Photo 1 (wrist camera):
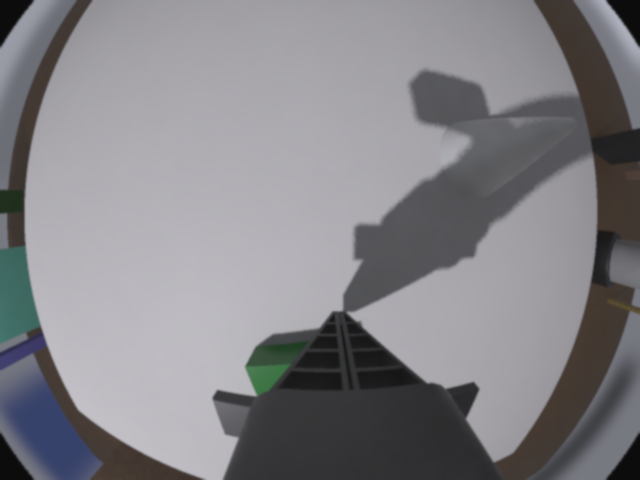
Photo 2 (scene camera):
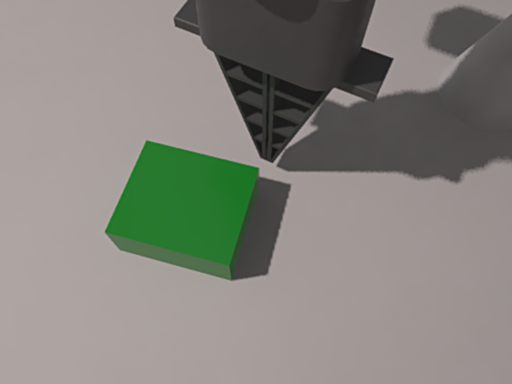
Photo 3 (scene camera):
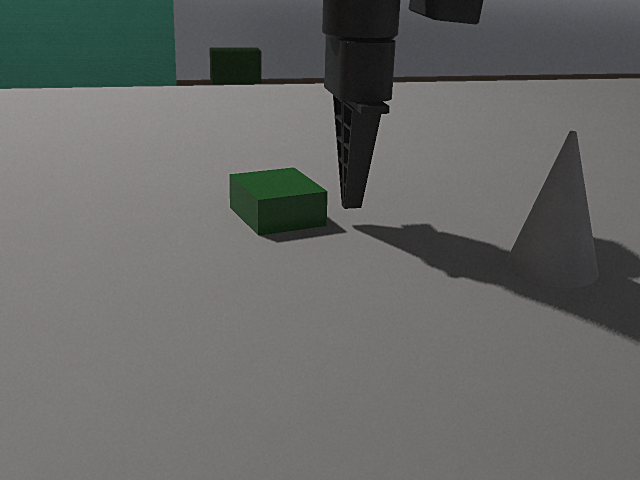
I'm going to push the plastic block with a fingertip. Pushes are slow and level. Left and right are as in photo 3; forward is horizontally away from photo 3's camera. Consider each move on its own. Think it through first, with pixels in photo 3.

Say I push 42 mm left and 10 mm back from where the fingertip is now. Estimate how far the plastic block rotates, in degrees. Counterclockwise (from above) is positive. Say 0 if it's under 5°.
Center of mass: [277, 199]
Path: [351, 206] to [301, 209]
Looking along the push, its line passes 27 mm left of the center of mass.
Pushing on the left turns it clockwise.
Answer: -23

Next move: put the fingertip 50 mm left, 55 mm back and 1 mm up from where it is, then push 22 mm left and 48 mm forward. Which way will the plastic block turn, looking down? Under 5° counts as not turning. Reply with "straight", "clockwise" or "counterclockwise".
Center of mass: [277, 199]
Path: [289, 228] to [264, 206]
Looking along the push, its line passes 17 mm left of the center of mass.
Pushing on the left turns it clockwise.
Answer: clockwise

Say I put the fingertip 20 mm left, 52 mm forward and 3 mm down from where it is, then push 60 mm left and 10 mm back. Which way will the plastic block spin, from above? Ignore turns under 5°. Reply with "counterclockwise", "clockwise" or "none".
Center of mass: [277, 199]
Path: [326, 188] to [259, 190]
Looking along the push, its line passes 33 mm right of the center of mass.
Pushing on the right turns it counterclockwise.
Answer: counterclockwise

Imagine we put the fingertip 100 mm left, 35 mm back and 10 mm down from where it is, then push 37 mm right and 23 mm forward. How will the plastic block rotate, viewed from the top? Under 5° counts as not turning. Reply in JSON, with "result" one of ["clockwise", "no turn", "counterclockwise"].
Center of mass: [277, 199]
Path: [226, 229] to [274, 220]
Looking along the push, its line passes 20 mm right of the center of mass.
Pushing on the right turns it counterclockwise.
Answer: {"result": "counterclockwise"}

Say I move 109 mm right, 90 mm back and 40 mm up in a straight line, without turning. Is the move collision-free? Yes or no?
Path of the gripper's tip: [351, 206] to [512, 201]
Height above the table: 15 mm to 55 mm
Nothing is in the way.
Answer: Yes

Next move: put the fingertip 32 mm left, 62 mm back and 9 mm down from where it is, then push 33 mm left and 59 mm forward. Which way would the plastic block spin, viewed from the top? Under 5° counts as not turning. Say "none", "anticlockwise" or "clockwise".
Center of mass: [277, 199]
Path: [311, 244] to [273, 216]
Looking along the push, its line passes 9 mm left of the center of mass.
Pushing on the left turns it clockwise.
Answer: clockwise

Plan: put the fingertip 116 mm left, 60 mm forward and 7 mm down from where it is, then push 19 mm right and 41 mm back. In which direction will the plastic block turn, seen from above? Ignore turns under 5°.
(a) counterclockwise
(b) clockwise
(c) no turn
Center of mass: [277, 199]
Path: [221, 187] to [237, 203]
Looking along the push, its line passes 28 mm right of the center of mass.
Pushing on the right turns it counterclockwise.
Answer: a

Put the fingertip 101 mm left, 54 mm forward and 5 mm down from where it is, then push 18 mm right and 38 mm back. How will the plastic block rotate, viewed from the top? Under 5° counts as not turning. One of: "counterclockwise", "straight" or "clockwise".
Center of mass: [277, 199]
Path: [236, 188] to [252, 203]
Looking along the push, its line passes 17 mm right of the center of mass.
Pushing on the right turns it counterclockwise.
Answer: counterclockwise
